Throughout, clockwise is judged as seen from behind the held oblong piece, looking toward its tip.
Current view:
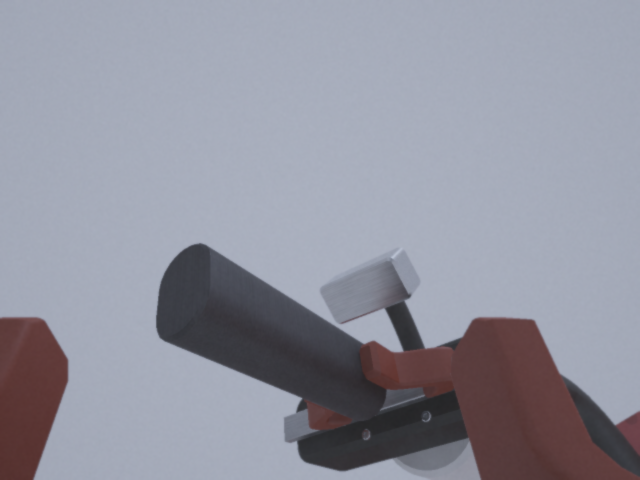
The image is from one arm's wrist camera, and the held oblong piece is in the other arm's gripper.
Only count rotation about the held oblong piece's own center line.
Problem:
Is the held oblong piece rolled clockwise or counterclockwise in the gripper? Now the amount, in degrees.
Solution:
6 degrees clockwise
